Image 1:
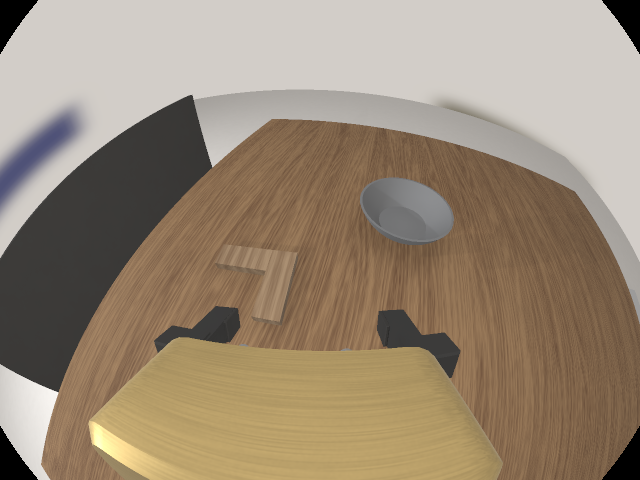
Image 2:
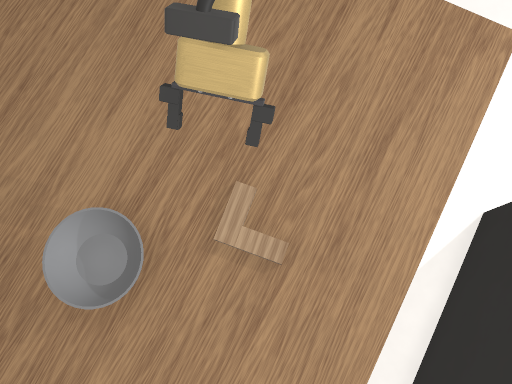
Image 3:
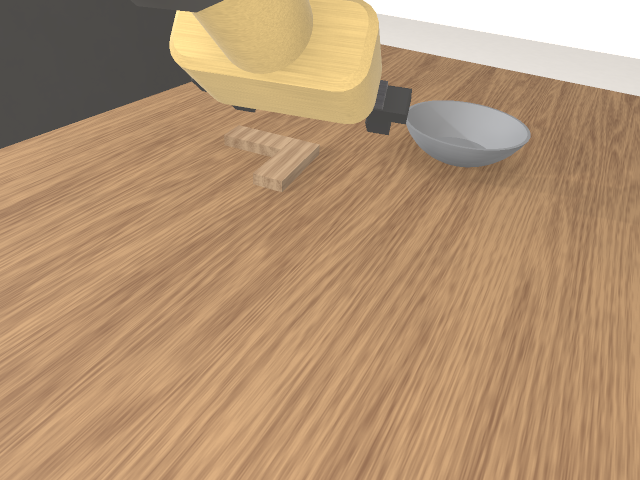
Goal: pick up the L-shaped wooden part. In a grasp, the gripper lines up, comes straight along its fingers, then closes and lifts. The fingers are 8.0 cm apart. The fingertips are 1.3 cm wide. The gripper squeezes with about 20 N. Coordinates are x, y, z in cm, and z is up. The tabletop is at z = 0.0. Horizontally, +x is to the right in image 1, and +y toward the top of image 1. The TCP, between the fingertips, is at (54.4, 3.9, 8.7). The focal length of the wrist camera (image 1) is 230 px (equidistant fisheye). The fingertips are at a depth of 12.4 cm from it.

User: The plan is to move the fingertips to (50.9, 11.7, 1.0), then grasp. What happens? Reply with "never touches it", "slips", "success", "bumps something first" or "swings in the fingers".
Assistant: success

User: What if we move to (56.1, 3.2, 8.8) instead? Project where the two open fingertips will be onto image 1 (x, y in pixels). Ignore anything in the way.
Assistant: (266, 329) and (408, 327)

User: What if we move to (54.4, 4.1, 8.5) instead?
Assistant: (240, 314) and (376, 317)

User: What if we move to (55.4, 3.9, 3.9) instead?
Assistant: (272, 342) and (378, 342)

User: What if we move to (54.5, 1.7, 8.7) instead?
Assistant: (236, 352) and (384, 356)

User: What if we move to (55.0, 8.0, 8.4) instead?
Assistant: (260, 263) and (378, 263)

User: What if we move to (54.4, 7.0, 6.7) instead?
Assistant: (255, 288) and (366, 290)

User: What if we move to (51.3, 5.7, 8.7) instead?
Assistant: (202, 289) and (323, 294)

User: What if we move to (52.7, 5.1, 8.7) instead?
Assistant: (219, 298) and (348, 303)
